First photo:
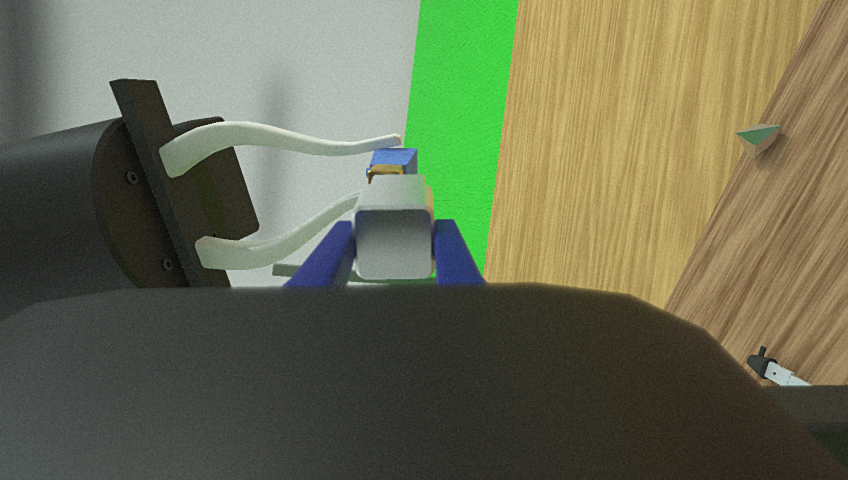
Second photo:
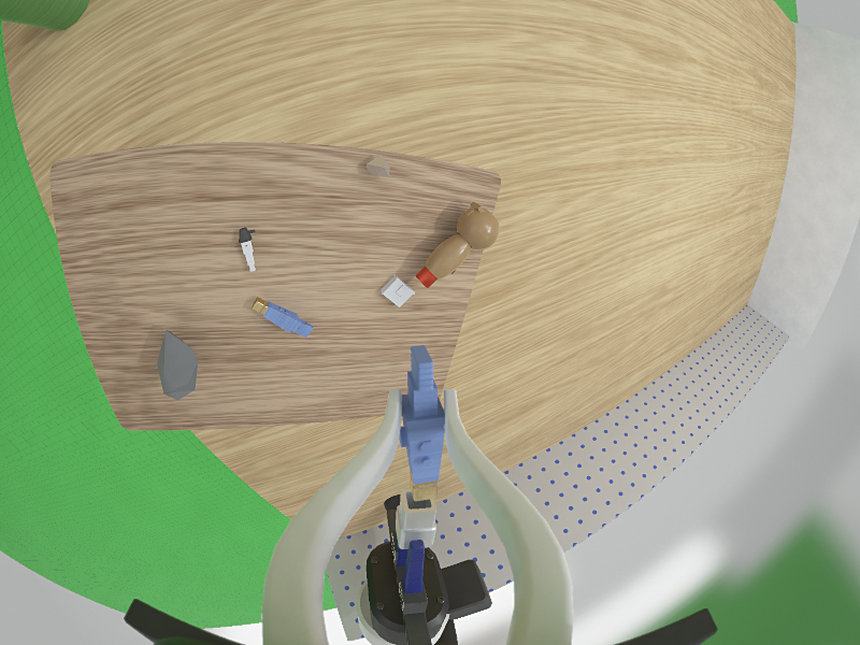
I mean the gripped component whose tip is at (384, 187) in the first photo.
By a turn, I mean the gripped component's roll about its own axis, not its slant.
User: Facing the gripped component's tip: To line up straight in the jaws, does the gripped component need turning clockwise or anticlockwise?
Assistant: anticlockwise
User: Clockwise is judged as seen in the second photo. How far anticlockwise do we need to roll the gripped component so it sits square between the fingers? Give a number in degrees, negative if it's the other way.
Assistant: -12
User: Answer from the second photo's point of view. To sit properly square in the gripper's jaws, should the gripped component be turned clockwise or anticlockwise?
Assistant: clockwise
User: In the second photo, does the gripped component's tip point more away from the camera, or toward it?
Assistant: away
